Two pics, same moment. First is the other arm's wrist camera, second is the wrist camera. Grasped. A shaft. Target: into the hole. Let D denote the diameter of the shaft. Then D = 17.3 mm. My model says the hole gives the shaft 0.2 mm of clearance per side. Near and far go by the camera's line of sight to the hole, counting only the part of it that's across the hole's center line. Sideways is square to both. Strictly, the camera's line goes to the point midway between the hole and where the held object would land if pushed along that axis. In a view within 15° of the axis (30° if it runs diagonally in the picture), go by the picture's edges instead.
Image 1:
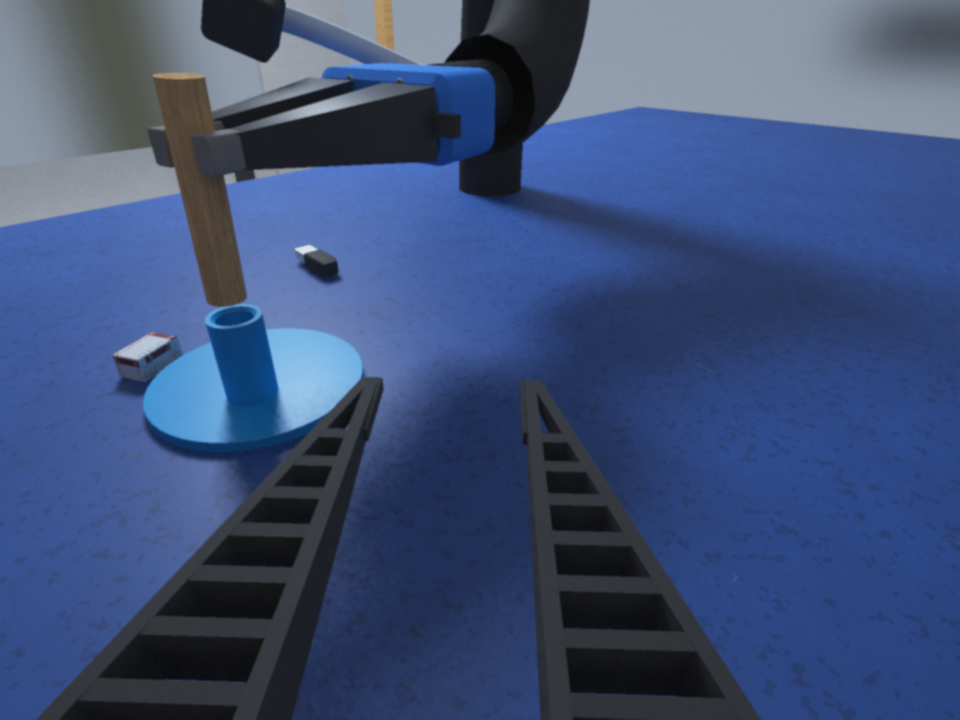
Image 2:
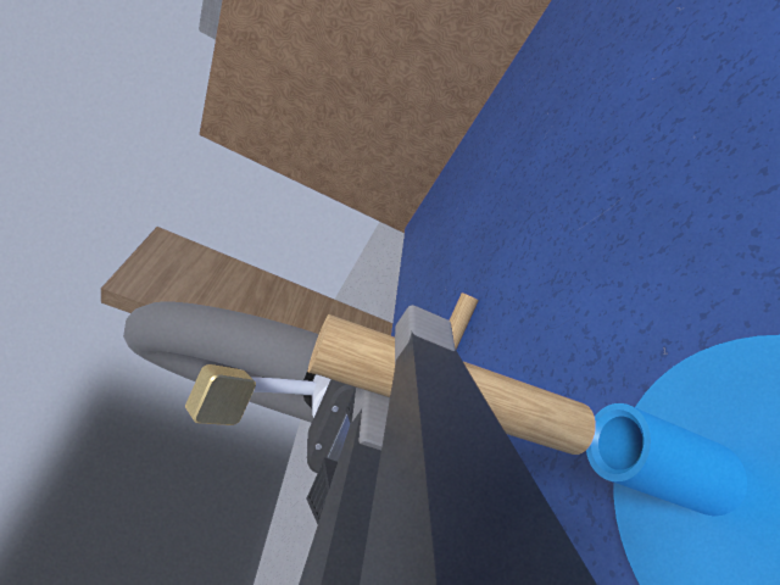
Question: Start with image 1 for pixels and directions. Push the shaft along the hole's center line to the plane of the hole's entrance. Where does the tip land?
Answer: (232, 321)
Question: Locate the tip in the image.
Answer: (227, 298)
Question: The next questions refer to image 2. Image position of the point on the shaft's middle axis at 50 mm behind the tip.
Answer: (445, 384)
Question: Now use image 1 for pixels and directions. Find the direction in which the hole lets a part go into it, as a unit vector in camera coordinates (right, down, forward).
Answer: [-0.01, 0.85, 0.52]
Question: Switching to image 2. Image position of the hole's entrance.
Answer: (615, 440)
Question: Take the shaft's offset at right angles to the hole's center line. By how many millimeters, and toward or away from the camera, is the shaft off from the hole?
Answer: 5.6 mm away from the camera.
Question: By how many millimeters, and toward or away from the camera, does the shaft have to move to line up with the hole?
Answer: 5.6 mm toward the camera.
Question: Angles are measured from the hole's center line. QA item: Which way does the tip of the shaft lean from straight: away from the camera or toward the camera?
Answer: The tip leans 2° toward the camera.
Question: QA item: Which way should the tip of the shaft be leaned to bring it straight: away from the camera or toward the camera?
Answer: The tip should be leaned 2° away from the camera.
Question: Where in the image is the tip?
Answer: (576, 428)
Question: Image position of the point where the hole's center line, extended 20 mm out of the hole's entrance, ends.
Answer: (568, 422)
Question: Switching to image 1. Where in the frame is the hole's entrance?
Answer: (233, 315)
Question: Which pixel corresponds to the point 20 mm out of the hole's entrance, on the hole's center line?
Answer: (224, 276)
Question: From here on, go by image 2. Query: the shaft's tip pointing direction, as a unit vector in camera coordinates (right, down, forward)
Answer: [0.91, 0.34, 0.24]
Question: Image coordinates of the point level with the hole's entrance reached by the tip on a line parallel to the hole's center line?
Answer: (602, 438)
